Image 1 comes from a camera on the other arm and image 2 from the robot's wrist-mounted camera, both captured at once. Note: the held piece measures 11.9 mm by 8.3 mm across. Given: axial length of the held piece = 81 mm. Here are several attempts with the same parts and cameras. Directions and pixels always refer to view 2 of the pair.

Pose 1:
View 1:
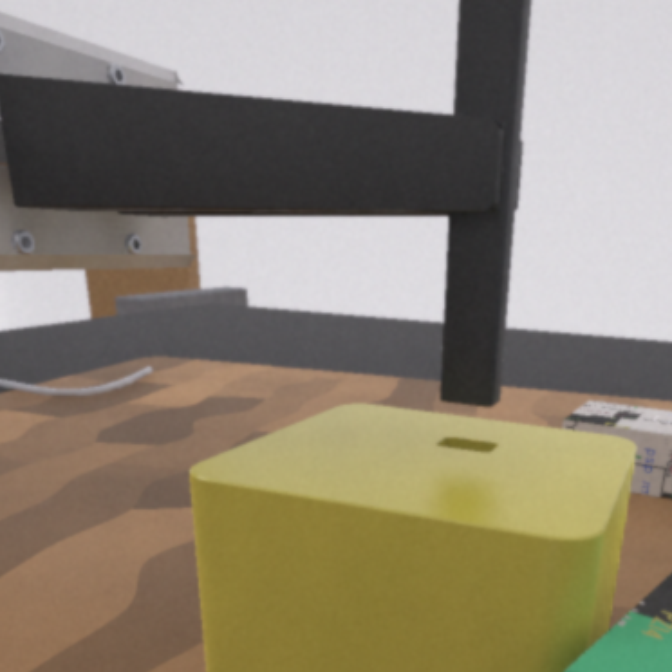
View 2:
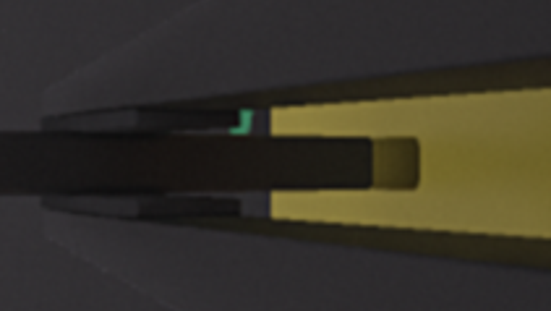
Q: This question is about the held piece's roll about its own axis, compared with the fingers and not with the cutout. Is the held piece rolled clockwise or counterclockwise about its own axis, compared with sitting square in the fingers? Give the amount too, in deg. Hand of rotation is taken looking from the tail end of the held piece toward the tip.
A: 0 degrees

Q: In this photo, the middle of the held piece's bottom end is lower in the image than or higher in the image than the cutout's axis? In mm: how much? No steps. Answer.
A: 0.0 mm

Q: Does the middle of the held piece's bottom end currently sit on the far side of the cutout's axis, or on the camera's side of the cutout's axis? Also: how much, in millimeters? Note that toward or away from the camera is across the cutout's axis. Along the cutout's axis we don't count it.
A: 0.0 mm

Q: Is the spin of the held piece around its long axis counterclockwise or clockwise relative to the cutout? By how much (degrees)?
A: 0 degrees
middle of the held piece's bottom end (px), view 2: x=350, y=163
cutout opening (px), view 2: x=393, y=163

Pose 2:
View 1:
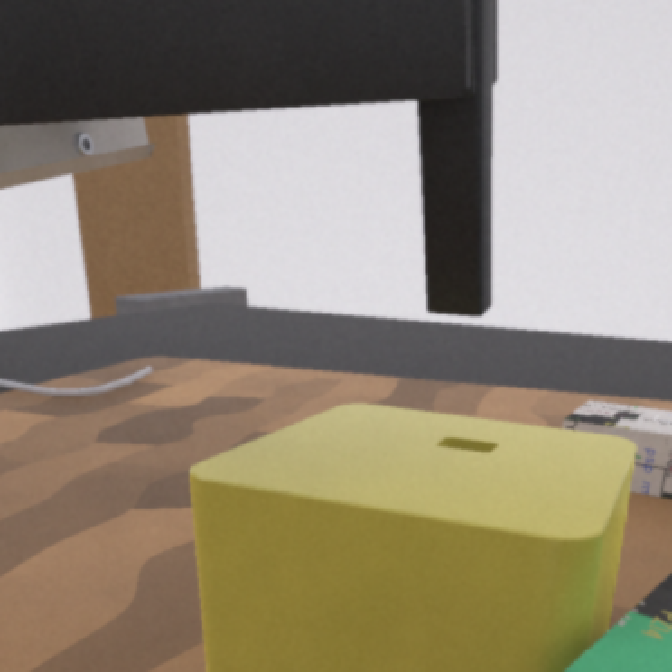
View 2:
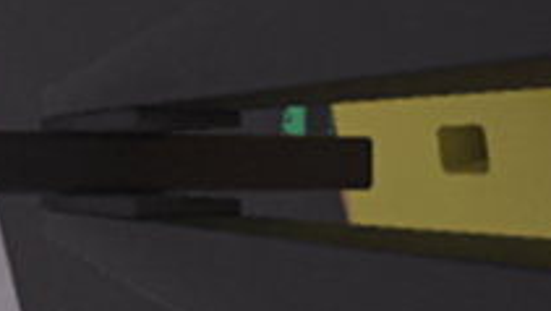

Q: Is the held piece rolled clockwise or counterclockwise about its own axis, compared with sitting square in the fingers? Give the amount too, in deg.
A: 0 degrees

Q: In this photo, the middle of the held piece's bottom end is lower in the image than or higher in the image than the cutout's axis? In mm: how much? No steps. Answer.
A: 3.6 mm higher

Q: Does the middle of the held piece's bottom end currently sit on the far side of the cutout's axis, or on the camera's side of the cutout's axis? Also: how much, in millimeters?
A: 3.0 mm to the camera's side

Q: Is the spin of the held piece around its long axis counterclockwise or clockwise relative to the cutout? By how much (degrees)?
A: 0 degrees
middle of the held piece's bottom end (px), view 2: x=350, y=163
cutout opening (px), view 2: x=461, y=149

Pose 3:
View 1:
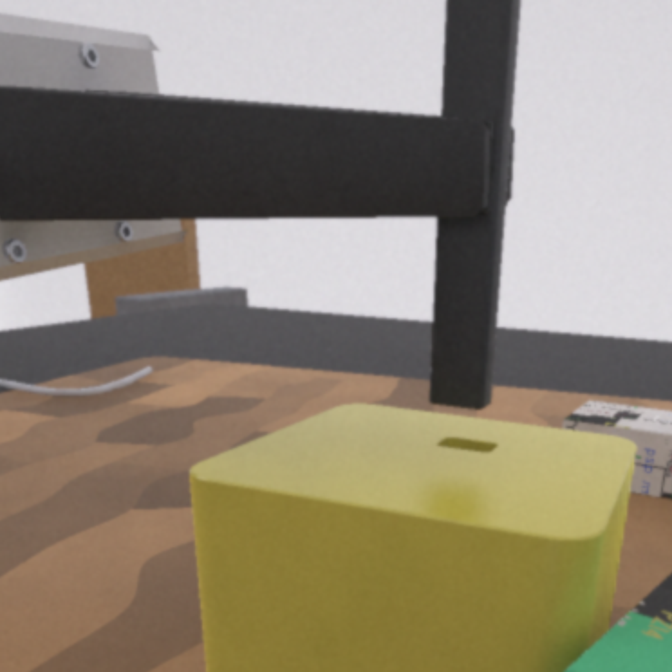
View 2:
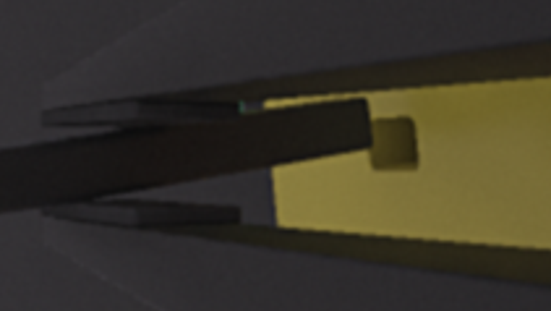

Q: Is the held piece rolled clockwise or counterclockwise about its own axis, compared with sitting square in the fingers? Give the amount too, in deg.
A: 0 degrees

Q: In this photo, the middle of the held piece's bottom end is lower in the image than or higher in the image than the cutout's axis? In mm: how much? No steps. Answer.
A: 4.4 mm higher

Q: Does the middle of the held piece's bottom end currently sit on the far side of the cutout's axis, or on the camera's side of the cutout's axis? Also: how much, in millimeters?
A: 1.2 mm to the camera's side

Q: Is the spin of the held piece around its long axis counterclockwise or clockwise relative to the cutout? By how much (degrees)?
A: 0 degrees
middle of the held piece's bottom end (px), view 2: x=348, y=123
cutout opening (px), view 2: x=391, y=144

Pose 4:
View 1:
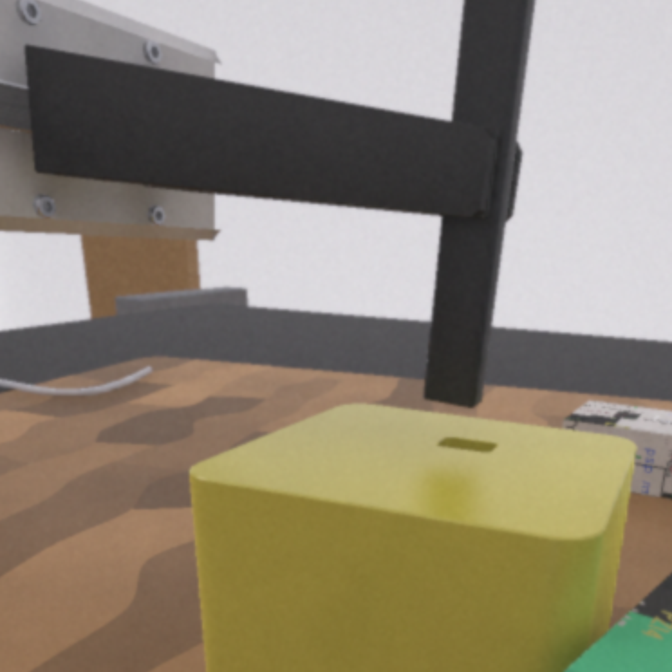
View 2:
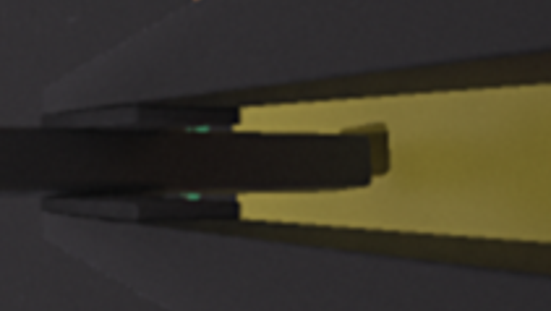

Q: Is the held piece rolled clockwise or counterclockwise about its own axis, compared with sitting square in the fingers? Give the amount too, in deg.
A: 6 degrees counterclockwise

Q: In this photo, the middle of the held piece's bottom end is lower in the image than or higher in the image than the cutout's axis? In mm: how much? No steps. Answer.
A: 2.0 mm lower

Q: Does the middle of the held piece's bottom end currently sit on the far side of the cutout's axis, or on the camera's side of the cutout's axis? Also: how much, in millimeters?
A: 5.0 mm to the camera's side

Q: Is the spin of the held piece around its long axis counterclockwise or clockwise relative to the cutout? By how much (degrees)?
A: 1 degree counterclockwise
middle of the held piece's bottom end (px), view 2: x=347, y=163
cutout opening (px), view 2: x=362, y=151

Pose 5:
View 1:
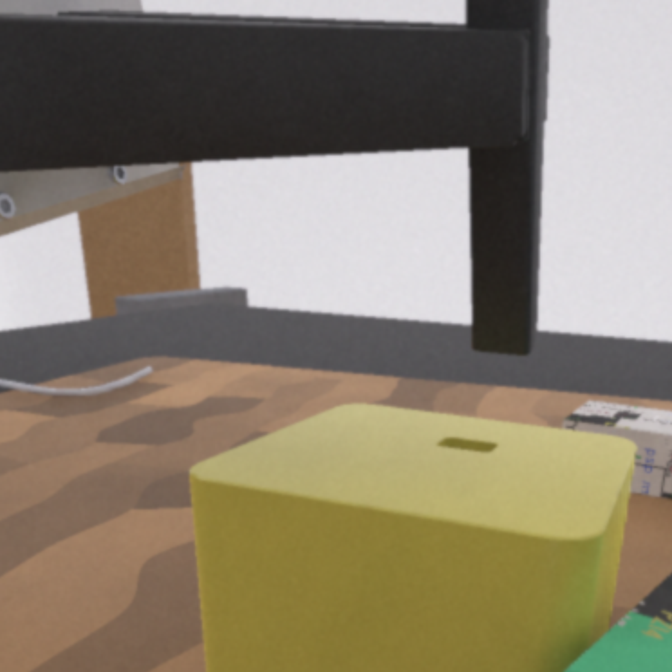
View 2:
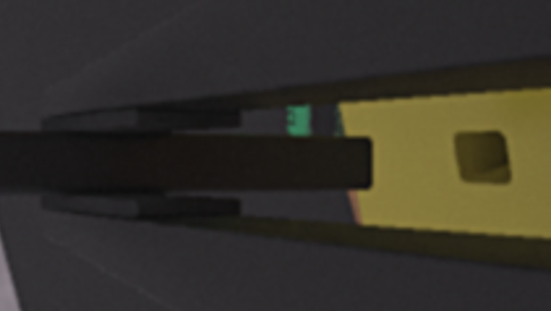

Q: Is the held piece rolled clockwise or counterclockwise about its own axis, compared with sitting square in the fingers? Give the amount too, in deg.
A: 0 degrees

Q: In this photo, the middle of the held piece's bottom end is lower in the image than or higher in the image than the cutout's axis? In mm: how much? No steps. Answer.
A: 6.7 mm higher

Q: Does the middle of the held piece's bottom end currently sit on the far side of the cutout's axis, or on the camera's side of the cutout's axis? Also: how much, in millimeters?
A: 6.5 mm to the far side

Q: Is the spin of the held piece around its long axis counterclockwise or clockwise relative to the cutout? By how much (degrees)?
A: 0 degrees
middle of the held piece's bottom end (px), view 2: x=350, y=163
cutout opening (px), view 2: x=481, y=157

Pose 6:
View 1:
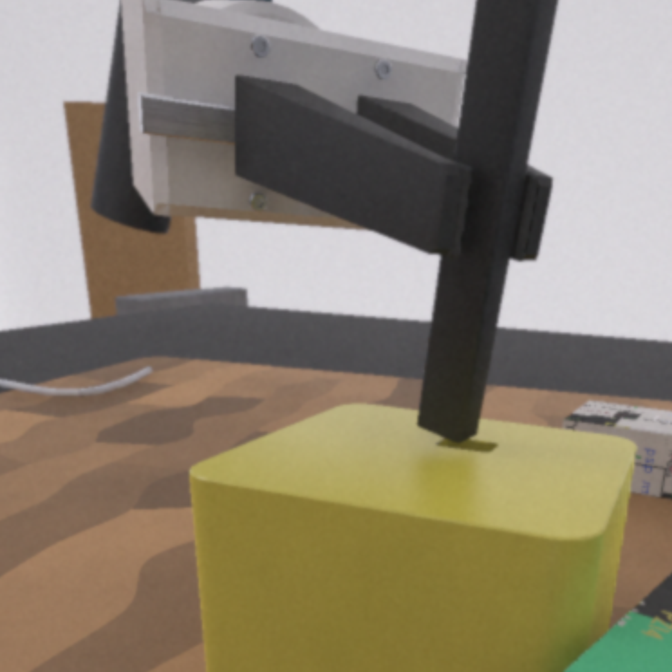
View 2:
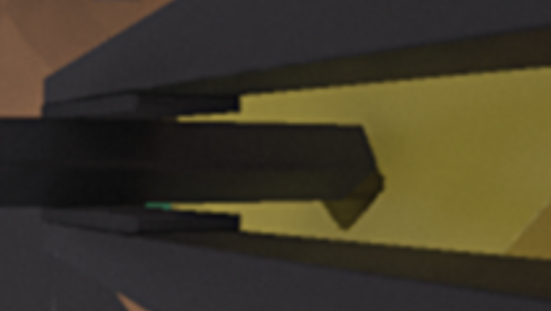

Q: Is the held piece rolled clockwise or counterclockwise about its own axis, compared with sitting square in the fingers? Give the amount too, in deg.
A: 31 degrees counterclockwise

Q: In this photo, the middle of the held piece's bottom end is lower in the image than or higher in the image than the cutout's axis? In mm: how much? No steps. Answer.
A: 4.2 mm higher

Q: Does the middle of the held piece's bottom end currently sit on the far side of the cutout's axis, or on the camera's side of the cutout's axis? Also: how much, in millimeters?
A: 2.0 mm to the camera's side

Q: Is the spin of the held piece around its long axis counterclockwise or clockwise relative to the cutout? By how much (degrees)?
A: 14 degrees clockwise
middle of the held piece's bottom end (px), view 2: x=350, y=163
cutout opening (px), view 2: x=351, y=189
